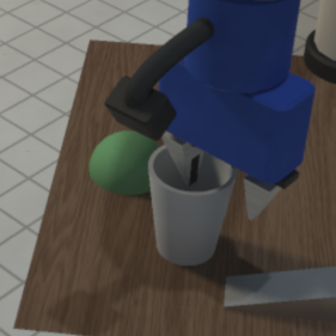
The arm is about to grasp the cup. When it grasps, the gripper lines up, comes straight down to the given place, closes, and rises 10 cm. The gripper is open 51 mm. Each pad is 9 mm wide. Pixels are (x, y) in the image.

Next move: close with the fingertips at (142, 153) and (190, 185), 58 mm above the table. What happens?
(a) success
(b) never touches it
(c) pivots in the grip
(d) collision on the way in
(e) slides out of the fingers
a
